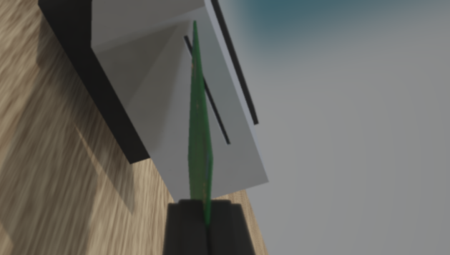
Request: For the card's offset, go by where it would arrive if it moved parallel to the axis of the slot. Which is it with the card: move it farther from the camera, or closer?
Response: Move it farther from the camera, 7 mm.
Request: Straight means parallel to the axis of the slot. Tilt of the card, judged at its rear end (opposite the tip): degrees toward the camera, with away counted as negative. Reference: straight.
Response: 12°
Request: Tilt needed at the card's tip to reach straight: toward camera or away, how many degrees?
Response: Toward, 12°
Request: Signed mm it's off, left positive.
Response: 6 mm
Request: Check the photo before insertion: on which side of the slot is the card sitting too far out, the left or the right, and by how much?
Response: The left, 6 mm
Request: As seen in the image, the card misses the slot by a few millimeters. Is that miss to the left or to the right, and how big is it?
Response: To the left, 6 mm
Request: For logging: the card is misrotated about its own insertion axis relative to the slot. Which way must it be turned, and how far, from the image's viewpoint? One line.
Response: counterclockwise 21 degrees
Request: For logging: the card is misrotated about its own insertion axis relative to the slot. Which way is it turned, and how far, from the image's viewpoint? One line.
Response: clockwise 21 degrees
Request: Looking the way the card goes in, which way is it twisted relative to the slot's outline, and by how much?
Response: Clockwise, 21°
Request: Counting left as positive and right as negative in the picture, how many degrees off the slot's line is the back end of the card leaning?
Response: 2°
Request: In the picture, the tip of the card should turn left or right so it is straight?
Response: left
